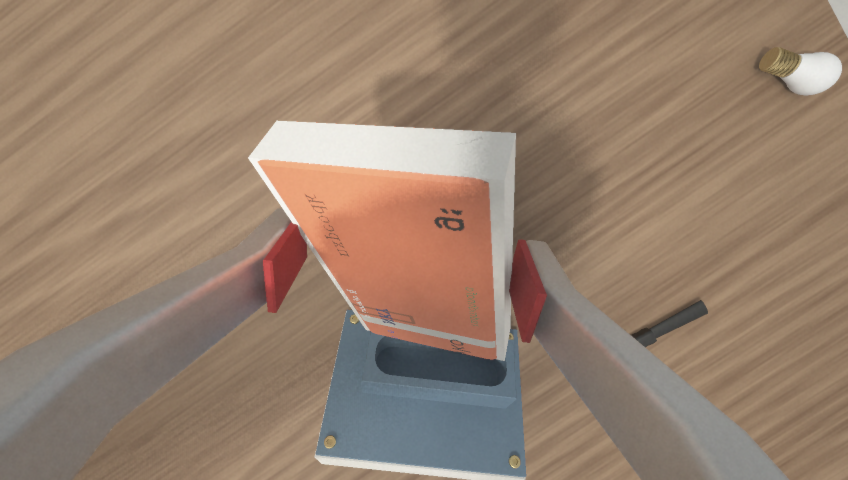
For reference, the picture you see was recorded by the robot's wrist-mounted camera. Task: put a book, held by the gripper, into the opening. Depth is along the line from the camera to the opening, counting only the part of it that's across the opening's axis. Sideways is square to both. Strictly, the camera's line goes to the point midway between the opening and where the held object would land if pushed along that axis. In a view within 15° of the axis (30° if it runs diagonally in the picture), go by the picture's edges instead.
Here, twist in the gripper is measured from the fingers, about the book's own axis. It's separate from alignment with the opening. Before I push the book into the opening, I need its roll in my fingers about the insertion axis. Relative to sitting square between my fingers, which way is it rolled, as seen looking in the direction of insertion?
Clockwise

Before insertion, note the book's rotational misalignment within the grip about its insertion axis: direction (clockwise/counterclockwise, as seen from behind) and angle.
Clockwise, 12°

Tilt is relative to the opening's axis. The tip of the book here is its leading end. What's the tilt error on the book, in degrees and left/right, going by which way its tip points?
15° right

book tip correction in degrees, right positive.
-15

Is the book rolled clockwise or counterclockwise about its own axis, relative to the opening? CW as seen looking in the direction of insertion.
clockwise

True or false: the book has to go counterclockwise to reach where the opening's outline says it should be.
True.

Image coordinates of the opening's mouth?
[441, 359]

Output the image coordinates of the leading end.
[434, 328]

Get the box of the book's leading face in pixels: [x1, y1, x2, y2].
[368, 304, 506, 356]

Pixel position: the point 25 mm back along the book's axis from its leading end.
[424, 300]

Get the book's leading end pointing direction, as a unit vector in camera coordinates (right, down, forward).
[0.16, 0.59, 0.79]

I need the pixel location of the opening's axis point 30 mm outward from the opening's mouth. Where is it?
[451, 335]

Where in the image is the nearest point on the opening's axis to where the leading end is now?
[453, 331]

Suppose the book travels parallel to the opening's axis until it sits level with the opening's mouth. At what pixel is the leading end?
[425, 357]
